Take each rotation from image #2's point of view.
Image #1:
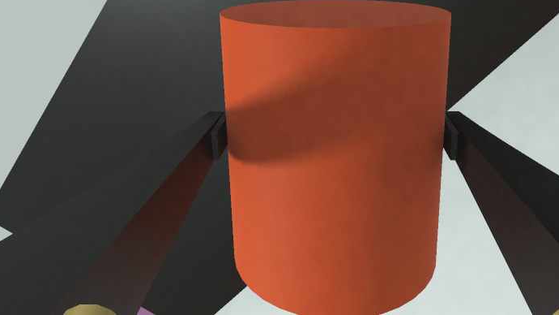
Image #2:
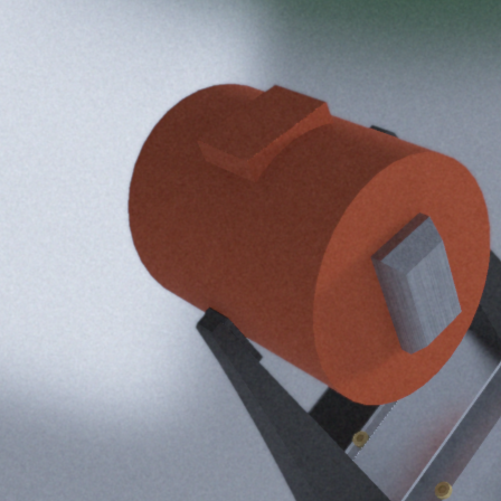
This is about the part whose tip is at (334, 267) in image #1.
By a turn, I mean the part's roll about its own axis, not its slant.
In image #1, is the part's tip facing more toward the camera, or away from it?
away
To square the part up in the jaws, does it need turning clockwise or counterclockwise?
counterclockwise
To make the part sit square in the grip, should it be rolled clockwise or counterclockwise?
counterclockwise
